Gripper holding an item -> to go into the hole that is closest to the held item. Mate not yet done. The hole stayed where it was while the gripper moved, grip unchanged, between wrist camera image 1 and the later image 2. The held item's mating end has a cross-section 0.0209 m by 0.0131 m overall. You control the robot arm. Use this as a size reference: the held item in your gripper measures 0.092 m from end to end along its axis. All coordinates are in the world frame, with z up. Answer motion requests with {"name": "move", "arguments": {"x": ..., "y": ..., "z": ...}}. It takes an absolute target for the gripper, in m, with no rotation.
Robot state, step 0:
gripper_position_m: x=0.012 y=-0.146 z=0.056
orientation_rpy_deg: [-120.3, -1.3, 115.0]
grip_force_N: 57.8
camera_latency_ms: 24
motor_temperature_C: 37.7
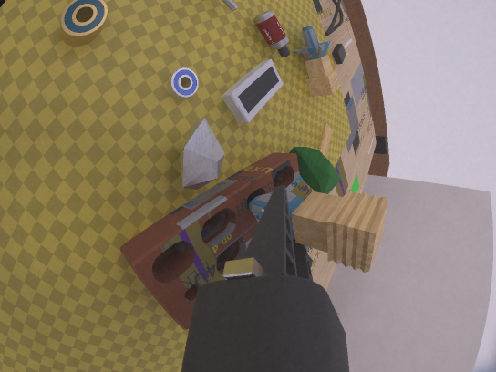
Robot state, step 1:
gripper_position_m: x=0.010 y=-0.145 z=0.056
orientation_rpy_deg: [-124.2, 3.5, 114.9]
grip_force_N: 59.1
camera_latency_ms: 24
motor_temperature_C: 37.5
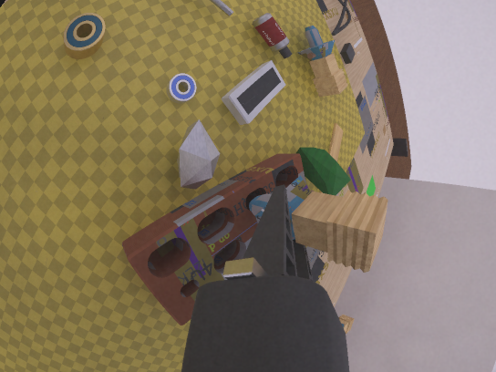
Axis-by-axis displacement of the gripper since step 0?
x=-0.002 y=0.001 z=0.000
